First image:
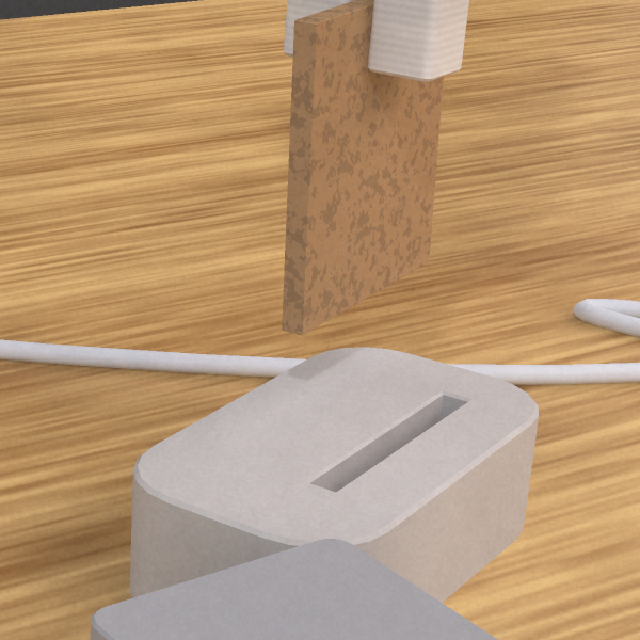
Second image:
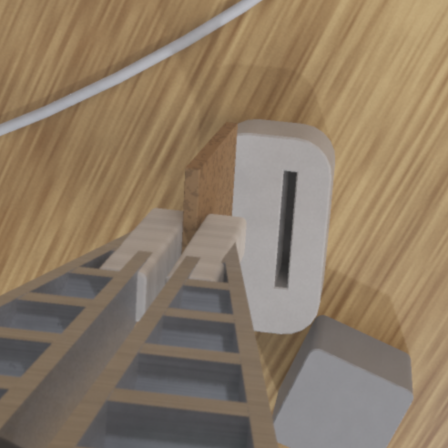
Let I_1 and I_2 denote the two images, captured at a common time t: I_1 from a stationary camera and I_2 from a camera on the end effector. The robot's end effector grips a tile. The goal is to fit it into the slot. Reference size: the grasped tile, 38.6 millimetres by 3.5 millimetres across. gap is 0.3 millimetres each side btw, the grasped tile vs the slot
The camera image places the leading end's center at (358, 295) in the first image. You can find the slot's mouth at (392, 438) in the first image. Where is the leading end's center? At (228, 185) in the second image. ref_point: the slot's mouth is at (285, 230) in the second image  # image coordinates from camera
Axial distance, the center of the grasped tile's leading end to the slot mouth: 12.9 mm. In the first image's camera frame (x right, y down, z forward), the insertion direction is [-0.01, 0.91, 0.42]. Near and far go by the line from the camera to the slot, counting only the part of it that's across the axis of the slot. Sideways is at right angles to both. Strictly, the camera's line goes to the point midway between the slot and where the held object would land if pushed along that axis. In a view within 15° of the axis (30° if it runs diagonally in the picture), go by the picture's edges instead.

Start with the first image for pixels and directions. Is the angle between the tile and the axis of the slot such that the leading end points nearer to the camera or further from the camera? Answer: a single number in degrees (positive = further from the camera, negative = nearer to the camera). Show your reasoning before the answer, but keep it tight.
If it were straight, the tile would be seen about 70° from end-on
It's seen about 69° from end-on
Its rear end leans 70 - 69 = 1° nearer to the camera, so its leading end points further from the camera
Answer: 1

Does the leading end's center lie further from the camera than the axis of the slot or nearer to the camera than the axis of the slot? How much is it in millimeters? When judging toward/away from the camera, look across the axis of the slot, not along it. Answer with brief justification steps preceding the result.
The first image: leading end at (358, 295), slot at (392, 438)
The second image: leading end at (228, 185), slot at (285, 230)
Let g be the gap along the axis, d the offset away from the first image's camera, and s the offset to the right in the first image
s ≈ -6.9 mm
In the first image it looks 21.4 mm out along the axis: 0.91 g + 0.42 d + 0.01 s = 21.4
In the second image it looks -7.2 mm out along the axis: 0.37 g - 0.7 d - 0.61 s = -7.2
Solving: g = 12.9 mm, d = 23.1 mm
Answer: 23.1 mm further

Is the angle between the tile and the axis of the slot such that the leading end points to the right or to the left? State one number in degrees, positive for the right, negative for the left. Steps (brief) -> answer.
Leading end at (358, 295)
30 mm back along its center line: (370, 104)
If it were straight, that would be at (375, 103)
The difference has a component of 4.5 px to the left
At about 6.88 px/mm, that's 4.5 / 6.88 = 0.7 mm
Its rear end leans asin(0.7 / 30) = 1° that way, so its leading end points to the right
Answer: 1

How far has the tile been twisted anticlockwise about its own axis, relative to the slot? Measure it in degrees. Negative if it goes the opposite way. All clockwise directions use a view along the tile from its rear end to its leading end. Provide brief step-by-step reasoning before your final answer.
Across its leading end, its midline runs from (349, 292) to (368, 297)
Matched to the slot, that would run from (349, 292) to (368, 297)
So it's rolled about 0°
Answer: 0
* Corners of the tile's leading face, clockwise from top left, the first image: (281, 330), (409, 258), (428, 263), (302, 336)
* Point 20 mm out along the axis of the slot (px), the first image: (405, 308)
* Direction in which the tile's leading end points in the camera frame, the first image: [0.01, 0.91, 0.42]
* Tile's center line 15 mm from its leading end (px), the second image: (217, 202)
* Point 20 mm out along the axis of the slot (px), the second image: (276, 255)
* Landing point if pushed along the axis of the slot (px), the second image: (236, 172)
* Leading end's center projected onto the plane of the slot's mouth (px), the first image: (352, 371)

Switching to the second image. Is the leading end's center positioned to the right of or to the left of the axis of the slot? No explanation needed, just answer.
Left
